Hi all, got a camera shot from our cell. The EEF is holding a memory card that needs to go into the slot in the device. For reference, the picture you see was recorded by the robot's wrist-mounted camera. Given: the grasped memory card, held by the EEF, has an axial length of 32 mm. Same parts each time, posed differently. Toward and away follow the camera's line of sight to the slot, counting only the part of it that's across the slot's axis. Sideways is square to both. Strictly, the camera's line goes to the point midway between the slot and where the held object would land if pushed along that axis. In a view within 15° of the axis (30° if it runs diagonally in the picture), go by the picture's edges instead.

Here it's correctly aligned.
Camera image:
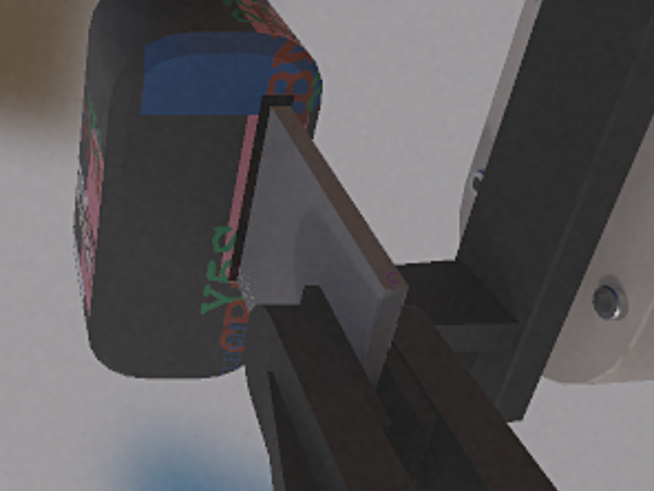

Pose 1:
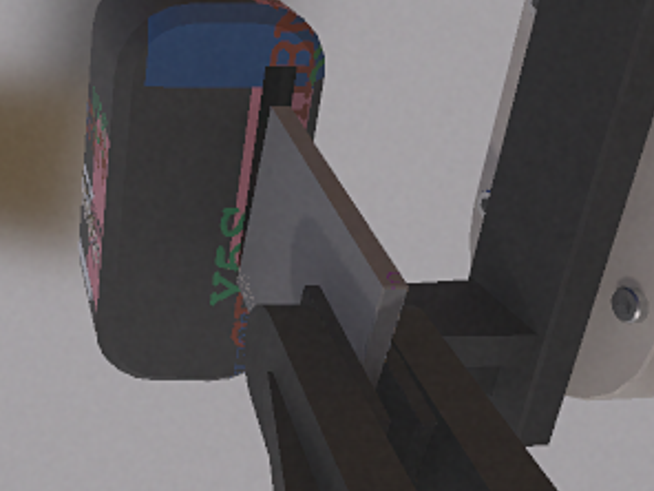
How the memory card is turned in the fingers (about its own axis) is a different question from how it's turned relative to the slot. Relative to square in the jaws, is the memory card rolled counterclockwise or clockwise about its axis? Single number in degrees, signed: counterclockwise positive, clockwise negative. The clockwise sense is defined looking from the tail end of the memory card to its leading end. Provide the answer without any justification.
0
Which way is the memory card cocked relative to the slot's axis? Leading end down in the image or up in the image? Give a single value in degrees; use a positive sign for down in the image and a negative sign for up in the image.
-7
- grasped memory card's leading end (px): (261, 198)

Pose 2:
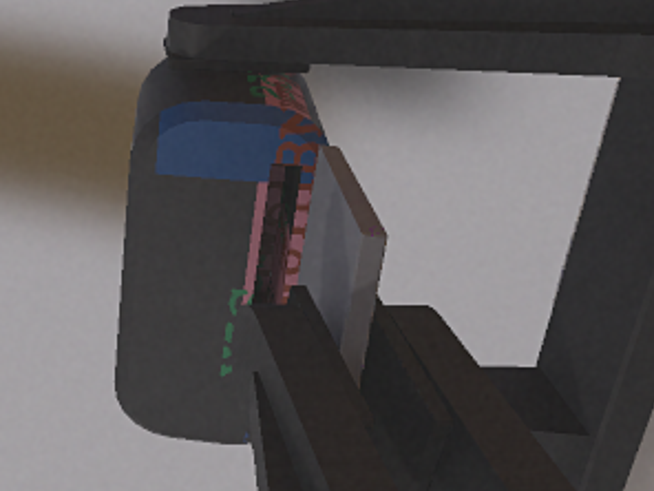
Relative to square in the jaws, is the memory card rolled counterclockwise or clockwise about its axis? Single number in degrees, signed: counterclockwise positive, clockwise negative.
-3
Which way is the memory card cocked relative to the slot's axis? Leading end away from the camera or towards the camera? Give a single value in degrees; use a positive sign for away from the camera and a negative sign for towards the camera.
9
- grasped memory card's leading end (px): (312, 244)

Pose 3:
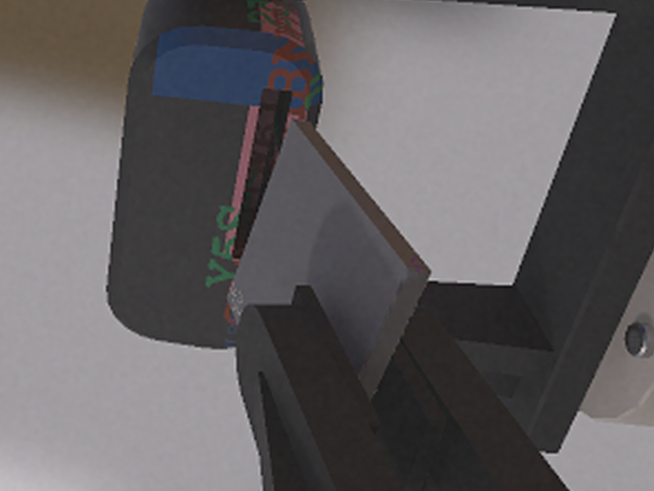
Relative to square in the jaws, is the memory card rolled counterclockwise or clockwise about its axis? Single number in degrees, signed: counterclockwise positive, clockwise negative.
-10
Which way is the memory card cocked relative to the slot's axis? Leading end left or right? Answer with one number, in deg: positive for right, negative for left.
-13
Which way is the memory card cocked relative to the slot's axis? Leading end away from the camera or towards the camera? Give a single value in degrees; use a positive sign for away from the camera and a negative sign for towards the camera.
3
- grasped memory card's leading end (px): (266, 213)

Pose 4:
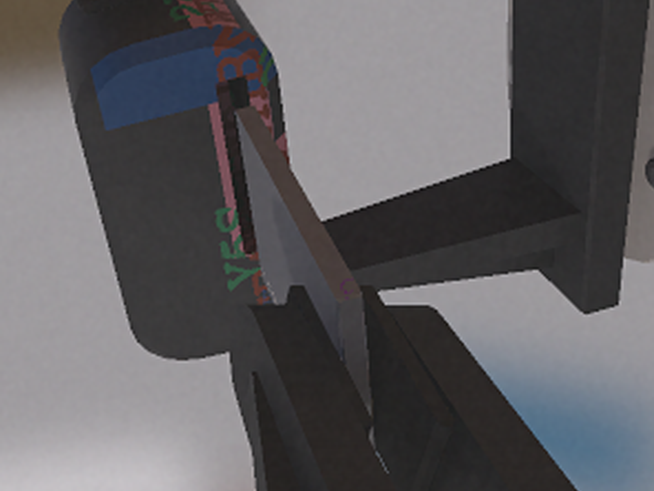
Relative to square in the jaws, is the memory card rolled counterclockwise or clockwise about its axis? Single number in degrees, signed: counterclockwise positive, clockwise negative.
17
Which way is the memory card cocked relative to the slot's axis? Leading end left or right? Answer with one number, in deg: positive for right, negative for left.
0
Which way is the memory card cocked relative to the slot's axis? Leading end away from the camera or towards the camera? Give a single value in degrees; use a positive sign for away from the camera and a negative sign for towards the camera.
0
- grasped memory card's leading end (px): (257, 195)

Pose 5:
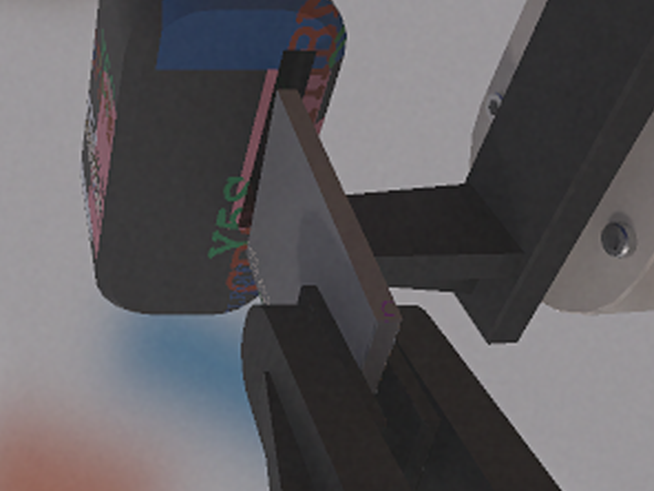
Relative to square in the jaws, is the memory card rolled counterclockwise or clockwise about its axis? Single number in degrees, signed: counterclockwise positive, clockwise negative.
4
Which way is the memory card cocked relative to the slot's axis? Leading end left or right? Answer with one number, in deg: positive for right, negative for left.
0
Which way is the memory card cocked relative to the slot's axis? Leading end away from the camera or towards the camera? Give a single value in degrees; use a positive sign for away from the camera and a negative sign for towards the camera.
0
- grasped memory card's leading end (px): (269, 175)

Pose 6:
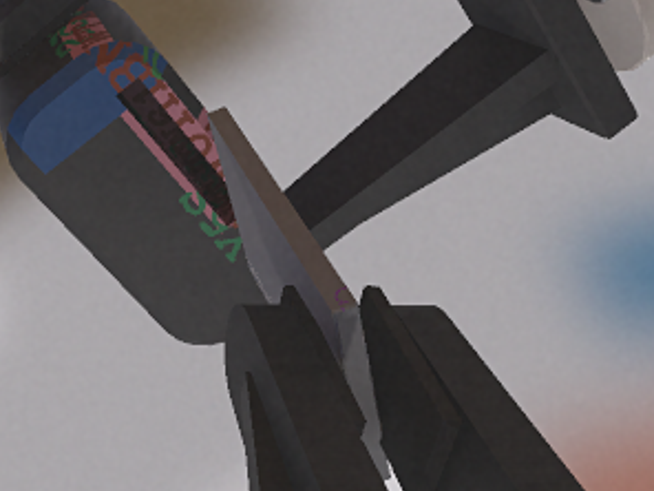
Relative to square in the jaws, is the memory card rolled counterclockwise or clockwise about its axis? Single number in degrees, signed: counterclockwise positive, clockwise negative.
22
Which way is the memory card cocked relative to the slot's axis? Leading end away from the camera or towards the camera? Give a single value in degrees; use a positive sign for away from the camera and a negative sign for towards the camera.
-6
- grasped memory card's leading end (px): (237, 192)

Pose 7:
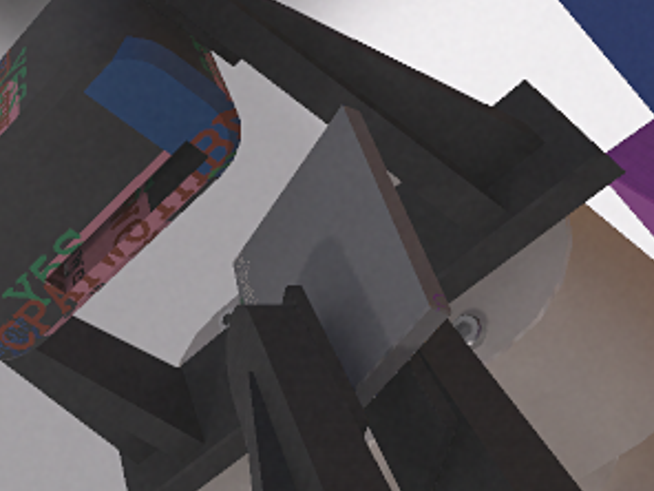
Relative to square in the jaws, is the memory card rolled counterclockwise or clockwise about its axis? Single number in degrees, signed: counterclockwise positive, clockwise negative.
-19
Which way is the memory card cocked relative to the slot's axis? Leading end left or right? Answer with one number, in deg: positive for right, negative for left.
5
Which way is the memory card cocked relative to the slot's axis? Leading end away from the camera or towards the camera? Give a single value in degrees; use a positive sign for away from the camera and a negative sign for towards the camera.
0
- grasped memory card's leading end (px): (292, 190)
